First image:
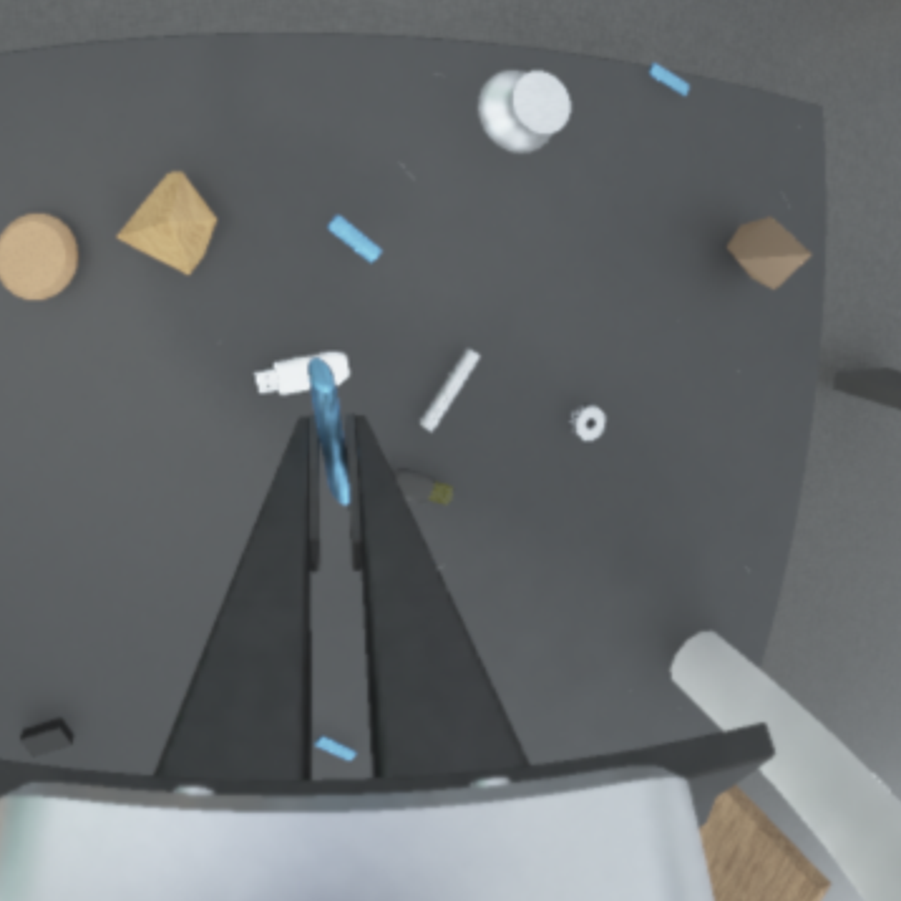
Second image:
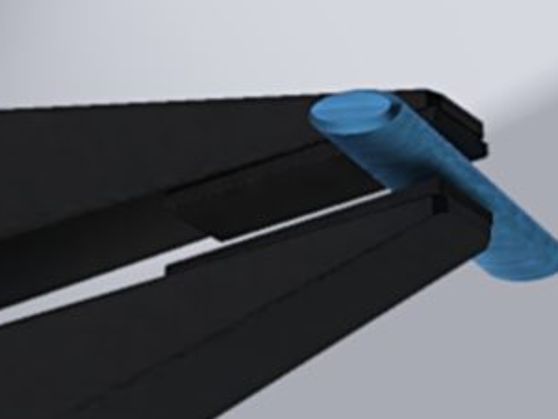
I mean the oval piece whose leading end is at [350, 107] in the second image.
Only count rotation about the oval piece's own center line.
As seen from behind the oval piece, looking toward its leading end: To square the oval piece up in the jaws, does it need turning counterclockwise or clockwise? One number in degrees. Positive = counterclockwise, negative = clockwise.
-15
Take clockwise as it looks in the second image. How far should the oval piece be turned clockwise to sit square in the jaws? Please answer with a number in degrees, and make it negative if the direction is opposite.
-15
